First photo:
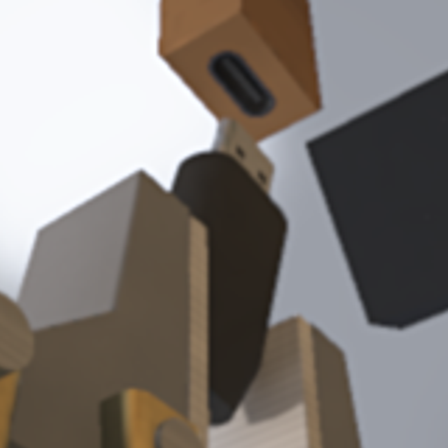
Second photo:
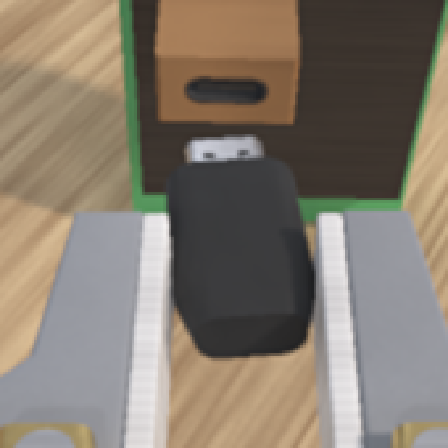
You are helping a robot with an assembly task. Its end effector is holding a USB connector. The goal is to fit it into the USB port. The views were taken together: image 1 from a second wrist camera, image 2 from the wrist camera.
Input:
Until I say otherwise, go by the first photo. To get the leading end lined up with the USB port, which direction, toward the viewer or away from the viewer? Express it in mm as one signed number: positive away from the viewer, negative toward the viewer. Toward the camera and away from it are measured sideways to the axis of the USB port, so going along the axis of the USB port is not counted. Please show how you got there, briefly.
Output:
The first photo: leading end at x=246, y=146, USB port at x=242, y=85
The second photo: leading end at x=223, y=147, USB port at x=226, y=91
Let g be the gap along the axis, d the offset away from the first photo's camera, and s the offset to the right in the first photo
s ≈ 0.2 mm
In the first photo it looks 6.0 mm out along the axis: 0.62 g + 0.79 d = 6.0
In the second photo it looks 6.1 mm out along the axis: 0.65 g - 0.41 d + 0.65 s = 6.1
Solving: g = 9.3 mm, d = 0.3 mm
So: -0.3
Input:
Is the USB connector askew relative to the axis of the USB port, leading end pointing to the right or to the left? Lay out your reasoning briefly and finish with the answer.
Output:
Leading end at x=246, y=146
10 mm back along its center line: x=228, y=218
If it were straight, that would be at x=250, y=217
The difference has a component of 21.6 px to the left
At about 10.7 px/mm, that's 21.6 / 10.7 = 2.0 mm
Its back end leans asin(2.0 / 10) = 12° that way, so its leading end points to the right
So: Right
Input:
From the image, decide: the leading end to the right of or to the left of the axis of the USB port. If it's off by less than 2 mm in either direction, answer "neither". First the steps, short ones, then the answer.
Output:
Leading end at x=246, y=146, USB port at x=242, y=85
Gap along the axis ≈ 9.4 mm
Pushed straight in, it lands at x=243, y=86
Its miss has a component of 1.6 px to the right
Scale that way ≈ 9.51 px/mm
Offset = 1.6 / 9.51 = 0.2 mm
So: neither
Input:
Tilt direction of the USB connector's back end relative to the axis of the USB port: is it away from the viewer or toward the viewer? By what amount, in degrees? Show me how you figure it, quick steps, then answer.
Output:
Leading end at x=246, y=146
10 mm back along its center line: x=228, y=218
If it were straight, that would be at x=250, y=217
The difference has a component of 1.7 px away from the viewer
At about 7.55 px/mm, that's 1.7 / 7.55 = 0.2 mm
Its back end leans asin(0.2 / 10) = 1° that way, so its leading end points toward the viewer
So: 1 degree away
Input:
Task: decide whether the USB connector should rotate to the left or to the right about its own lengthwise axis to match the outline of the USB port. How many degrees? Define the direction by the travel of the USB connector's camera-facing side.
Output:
2 degrees right
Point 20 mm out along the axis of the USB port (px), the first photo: x=248, y=220
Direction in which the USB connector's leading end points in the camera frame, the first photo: [0.20, -0.78, 0.60]
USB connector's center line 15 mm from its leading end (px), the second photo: x=236, y=230
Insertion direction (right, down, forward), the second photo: [0.00, -0.77, 0.64]
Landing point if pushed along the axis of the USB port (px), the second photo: x=224, y=91
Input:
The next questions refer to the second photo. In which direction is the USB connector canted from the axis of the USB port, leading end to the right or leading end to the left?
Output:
Left
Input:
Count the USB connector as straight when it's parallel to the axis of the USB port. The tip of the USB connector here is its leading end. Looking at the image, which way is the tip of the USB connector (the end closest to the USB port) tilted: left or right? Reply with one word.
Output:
left
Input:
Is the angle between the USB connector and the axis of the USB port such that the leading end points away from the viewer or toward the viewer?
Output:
Away
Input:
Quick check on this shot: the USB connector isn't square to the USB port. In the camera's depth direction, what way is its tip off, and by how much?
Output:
Away from the camera, 11°
